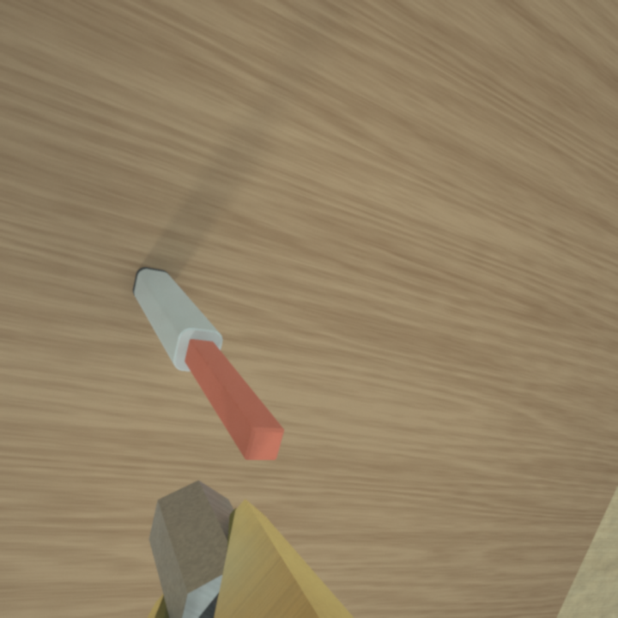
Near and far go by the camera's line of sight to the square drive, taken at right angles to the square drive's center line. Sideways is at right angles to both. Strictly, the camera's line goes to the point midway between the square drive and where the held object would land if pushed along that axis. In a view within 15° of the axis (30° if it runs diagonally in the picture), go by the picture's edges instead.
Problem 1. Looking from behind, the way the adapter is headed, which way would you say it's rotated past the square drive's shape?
Clockwise.

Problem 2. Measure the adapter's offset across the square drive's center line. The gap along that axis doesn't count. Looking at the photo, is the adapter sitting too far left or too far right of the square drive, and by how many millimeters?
Too far left, 25 mm

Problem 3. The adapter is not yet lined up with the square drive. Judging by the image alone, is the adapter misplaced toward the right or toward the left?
Toward the left

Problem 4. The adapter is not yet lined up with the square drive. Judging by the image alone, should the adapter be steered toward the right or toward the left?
Toward the right

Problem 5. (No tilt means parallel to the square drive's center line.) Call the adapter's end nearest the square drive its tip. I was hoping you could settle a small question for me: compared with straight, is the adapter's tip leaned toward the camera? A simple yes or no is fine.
No

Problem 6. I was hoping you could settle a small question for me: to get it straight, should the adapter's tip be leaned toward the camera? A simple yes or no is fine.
Yes

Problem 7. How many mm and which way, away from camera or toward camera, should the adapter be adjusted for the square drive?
3 mm toward the camera.

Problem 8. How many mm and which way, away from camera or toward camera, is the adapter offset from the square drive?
3 mm away from the camera.
